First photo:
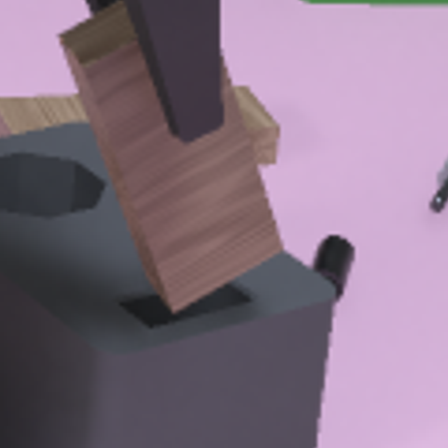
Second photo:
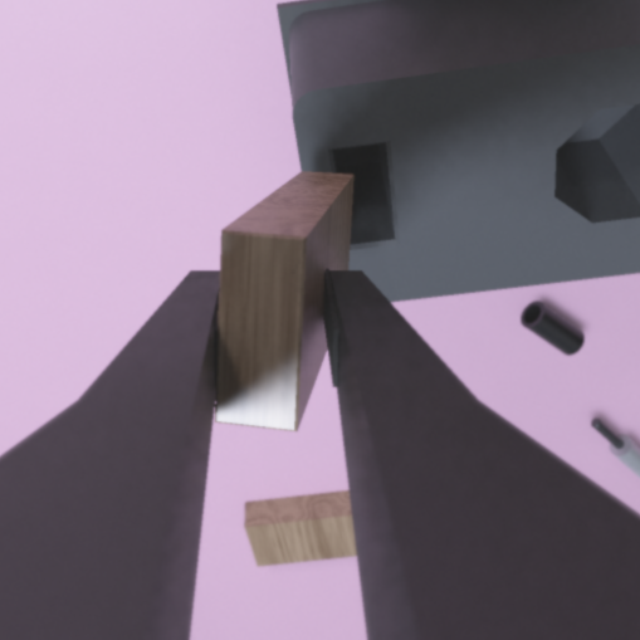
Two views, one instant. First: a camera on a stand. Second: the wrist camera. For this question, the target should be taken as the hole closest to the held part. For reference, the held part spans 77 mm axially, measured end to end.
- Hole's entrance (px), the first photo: (187, 298)
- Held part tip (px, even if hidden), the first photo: (216, 265)
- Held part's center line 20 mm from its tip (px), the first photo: (195, 204)
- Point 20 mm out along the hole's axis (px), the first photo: (195, 217)
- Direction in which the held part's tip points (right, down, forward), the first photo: [0.27, 0.70, 0.66]
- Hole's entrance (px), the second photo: (365, 198)
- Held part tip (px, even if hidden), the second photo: (324, 233)
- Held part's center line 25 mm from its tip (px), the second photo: (309, 255)
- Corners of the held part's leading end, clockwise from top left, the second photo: (303, 173), (352, 176), (345, 292), (298, 288)
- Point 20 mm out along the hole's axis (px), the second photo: (373, 249)
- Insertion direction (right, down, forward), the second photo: [0.00, -0.55, 0.83]
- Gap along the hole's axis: 14 mm
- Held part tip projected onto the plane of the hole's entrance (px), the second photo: (321, 199)
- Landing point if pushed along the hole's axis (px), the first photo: (209, 321)

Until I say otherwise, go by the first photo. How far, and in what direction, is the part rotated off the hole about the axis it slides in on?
9 degrees clockwise

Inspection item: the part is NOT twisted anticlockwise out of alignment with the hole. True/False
True

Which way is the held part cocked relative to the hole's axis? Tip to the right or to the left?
Right

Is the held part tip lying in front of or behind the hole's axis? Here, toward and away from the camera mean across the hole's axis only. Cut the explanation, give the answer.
In front

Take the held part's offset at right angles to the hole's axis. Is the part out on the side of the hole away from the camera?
No

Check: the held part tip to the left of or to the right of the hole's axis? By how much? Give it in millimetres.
5 mm right

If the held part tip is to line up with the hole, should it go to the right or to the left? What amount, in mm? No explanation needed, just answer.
5 mm left

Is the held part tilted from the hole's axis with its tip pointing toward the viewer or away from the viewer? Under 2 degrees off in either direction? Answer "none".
Away

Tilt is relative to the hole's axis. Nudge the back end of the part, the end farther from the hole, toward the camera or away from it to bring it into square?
Away from it

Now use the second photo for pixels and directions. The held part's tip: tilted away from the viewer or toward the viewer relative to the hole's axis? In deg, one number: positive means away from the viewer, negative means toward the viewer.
28
